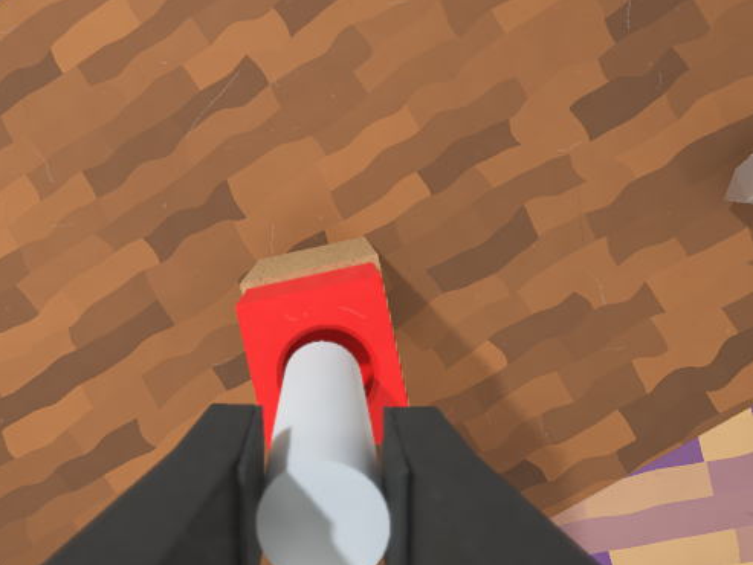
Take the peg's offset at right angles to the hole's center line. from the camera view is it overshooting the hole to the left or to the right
to the left
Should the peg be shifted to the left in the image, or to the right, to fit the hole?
It should be shifted to the right.
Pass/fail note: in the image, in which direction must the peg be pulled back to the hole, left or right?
Right
